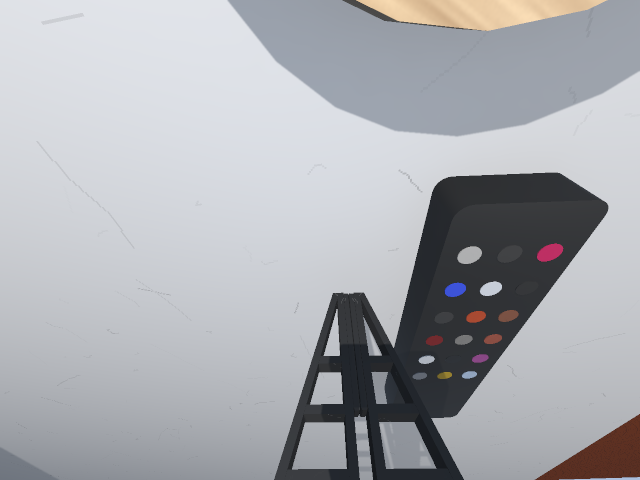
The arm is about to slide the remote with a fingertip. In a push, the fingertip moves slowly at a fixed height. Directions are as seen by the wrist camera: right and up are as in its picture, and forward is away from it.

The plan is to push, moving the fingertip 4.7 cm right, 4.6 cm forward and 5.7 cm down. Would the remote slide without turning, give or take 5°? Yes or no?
No

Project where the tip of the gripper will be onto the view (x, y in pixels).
(422, 379)
